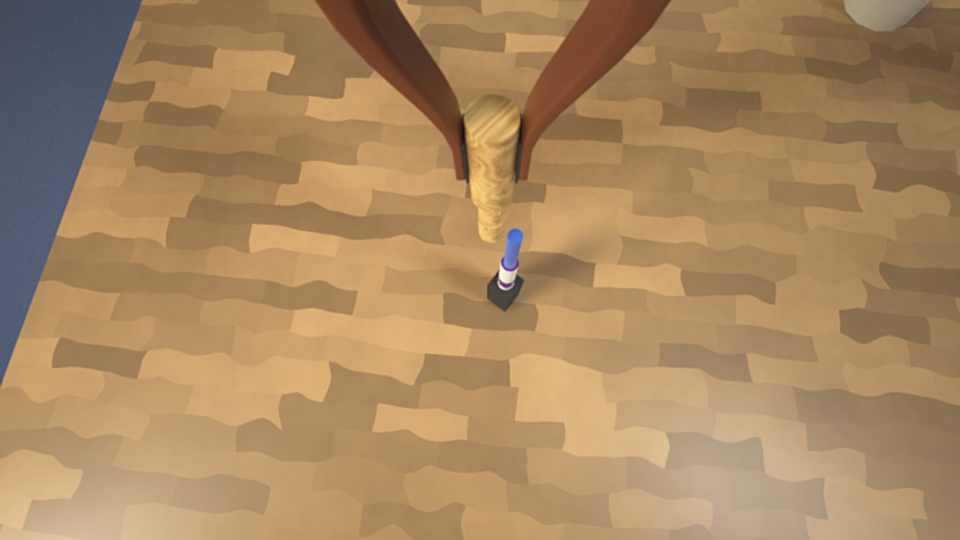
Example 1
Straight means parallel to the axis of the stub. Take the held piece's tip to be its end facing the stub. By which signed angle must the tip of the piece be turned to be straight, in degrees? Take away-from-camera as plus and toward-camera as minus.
+3°
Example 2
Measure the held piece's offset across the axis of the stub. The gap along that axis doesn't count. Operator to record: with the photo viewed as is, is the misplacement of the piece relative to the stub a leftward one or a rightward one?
Leftward
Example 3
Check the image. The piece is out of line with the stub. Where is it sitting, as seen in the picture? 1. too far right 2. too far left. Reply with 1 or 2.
2
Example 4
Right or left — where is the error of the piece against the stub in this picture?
Left
